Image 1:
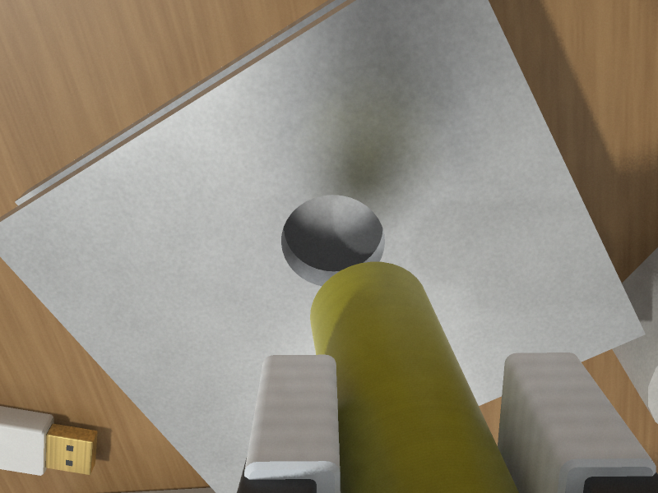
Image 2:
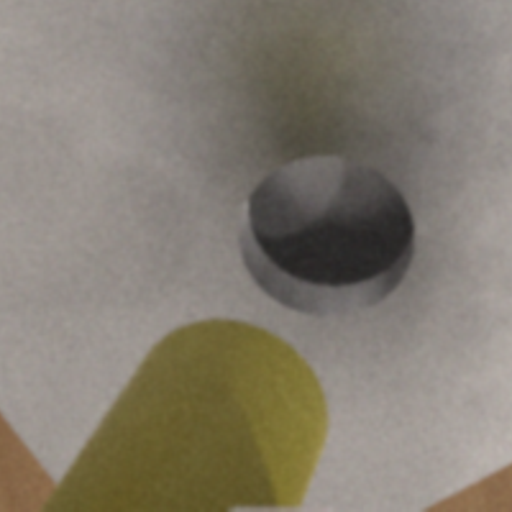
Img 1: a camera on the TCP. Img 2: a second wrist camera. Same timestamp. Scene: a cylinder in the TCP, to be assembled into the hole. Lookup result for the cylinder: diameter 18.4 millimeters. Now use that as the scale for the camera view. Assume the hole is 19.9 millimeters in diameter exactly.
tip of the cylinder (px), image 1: [369, 313]
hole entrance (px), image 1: [332, 242]
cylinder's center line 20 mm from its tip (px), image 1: [396, 400]
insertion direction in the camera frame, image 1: [0.02, -0.46, 0.89]
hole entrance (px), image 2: [327, 237]
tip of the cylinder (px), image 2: [229, 411]
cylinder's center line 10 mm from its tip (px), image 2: [191, 484]
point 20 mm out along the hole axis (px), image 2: [305, 340]
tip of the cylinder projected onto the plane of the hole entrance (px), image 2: [275, 253]
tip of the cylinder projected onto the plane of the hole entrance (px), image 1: [363, 233]
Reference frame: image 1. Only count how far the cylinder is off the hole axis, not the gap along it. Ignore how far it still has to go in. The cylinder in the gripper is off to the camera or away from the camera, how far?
To the camera, 1.8 mm.
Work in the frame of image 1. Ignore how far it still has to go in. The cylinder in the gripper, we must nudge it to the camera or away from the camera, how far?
Away from the camera, 1.8 mm.
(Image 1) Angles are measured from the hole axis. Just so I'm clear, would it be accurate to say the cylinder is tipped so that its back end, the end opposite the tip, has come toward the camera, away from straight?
No
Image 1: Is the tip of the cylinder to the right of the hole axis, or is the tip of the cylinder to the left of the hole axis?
right
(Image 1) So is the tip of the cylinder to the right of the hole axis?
yes
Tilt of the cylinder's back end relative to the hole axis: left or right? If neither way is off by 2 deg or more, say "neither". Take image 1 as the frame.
right
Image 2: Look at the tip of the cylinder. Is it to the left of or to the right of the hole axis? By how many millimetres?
5.2 mm left
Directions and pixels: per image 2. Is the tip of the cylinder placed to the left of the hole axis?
yes
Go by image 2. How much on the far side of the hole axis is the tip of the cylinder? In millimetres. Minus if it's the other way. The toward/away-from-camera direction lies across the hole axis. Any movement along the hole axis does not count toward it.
3.4
